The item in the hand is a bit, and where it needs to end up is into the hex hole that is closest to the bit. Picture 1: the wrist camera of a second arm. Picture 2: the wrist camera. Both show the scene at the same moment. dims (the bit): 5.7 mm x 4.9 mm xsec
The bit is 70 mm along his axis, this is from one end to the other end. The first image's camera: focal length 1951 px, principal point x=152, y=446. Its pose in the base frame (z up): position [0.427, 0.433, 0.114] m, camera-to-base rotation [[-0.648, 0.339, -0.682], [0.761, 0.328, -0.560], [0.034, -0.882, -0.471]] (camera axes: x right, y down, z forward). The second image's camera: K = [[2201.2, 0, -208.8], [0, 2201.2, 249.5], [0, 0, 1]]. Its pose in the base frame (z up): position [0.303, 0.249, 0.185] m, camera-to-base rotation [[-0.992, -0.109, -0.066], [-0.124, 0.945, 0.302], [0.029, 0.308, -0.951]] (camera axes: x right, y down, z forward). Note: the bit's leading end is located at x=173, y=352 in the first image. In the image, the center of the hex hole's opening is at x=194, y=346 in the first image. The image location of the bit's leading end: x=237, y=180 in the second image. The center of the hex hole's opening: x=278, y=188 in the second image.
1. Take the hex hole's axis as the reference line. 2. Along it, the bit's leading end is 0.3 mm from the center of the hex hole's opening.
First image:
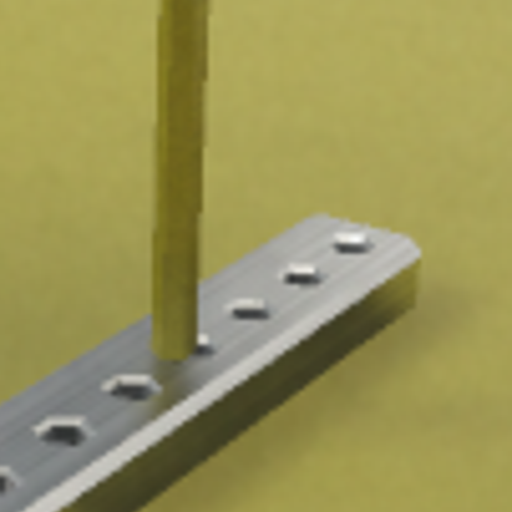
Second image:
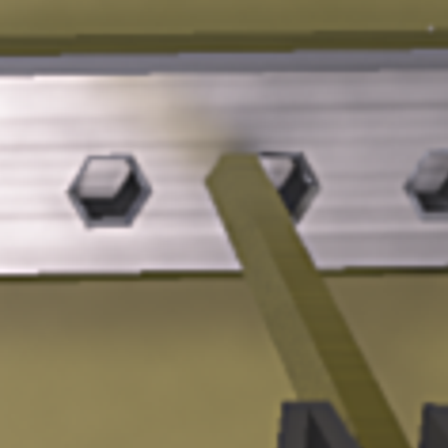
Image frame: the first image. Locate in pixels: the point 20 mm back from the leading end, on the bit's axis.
x=177, y=207
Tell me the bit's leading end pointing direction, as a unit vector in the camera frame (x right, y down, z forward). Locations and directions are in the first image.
[-0.02, 0.84, 0.54]
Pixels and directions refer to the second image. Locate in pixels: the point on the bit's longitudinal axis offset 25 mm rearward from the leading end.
x=287, y=286
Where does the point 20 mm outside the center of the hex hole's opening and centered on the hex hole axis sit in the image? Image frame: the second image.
x=341, y=263
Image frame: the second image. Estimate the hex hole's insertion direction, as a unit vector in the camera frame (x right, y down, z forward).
[-0.03, -0.31, 0.95]
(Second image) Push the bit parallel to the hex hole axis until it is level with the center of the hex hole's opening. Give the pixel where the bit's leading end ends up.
x=236, y=179
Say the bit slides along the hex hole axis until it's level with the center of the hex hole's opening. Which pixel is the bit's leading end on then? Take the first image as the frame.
x=173, y=355
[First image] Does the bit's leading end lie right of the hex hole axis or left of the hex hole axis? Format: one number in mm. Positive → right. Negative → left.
-2.6
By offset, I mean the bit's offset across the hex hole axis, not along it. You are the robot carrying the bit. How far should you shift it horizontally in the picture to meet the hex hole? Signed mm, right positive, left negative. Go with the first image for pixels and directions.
+2.6 mm
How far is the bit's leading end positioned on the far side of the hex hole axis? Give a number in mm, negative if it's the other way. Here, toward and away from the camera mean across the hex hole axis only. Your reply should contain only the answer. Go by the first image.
-2.6
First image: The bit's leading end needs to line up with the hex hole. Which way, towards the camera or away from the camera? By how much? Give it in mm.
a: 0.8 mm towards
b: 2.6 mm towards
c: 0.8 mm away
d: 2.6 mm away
d
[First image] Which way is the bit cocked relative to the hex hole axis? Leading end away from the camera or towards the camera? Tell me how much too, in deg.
4.4° away
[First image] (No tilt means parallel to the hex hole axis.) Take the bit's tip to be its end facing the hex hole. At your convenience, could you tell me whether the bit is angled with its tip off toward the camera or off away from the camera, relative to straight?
Away
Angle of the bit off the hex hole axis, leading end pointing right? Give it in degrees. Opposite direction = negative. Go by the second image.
+4.1
